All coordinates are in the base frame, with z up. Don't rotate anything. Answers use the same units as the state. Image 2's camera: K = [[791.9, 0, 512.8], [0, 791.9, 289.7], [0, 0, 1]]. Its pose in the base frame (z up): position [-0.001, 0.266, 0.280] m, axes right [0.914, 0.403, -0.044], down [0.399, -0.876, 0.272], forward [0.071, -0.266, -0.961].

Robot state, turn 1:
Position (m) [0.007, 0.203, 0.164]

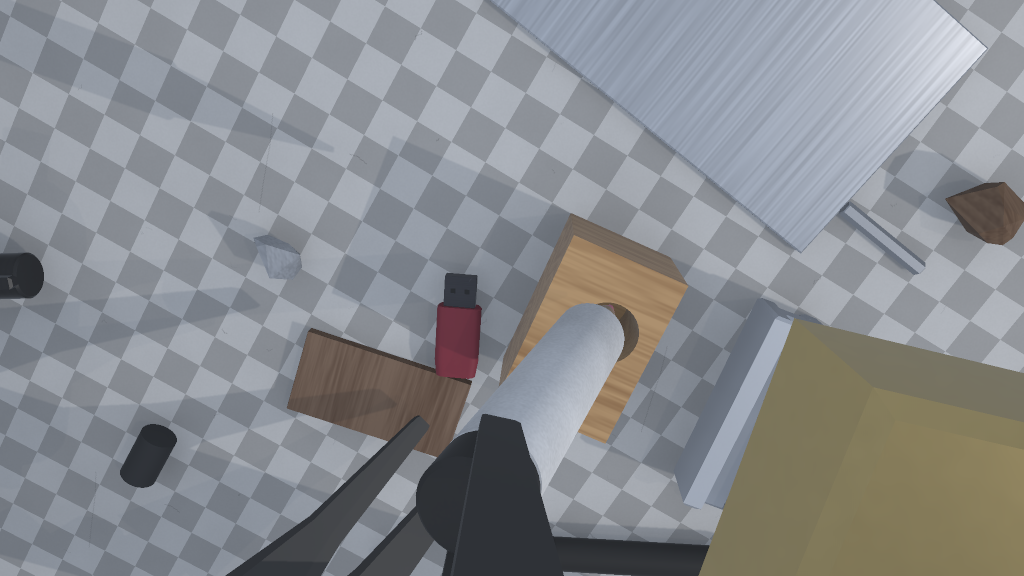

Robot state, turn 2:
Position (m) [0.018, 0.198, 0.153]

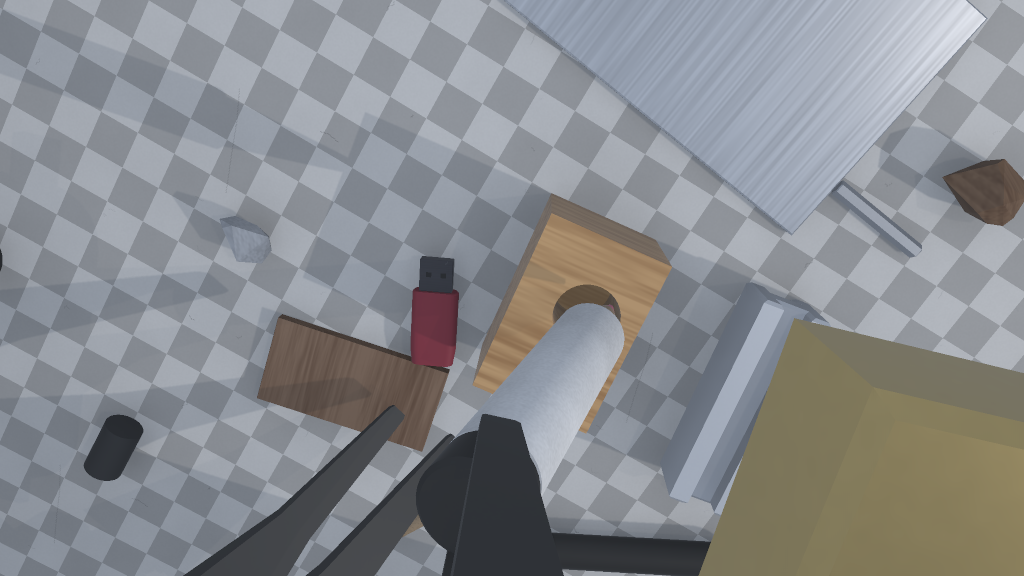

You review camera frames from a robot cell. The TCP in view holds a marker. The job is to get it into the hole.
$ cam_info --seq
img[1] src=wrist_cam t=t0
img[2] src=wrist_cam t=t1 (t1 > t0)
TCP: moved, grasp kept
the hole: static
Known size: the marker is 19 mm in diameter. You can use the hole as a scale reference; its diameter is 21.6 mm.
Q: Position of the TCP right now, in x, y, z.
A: [0.018, 0.198, 0.153]
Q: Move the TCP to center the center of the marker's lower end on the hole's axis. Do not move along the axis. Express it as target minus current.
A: [-0.004, -0.008, 0.000]
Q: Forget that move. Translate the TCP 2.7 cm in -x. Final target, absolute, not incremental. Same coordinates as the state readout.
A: [-0.009, 0.198, 0.153]
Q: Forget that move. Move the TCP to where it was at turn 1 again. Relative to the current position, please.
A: [-0.011, 0.005, 0.011]
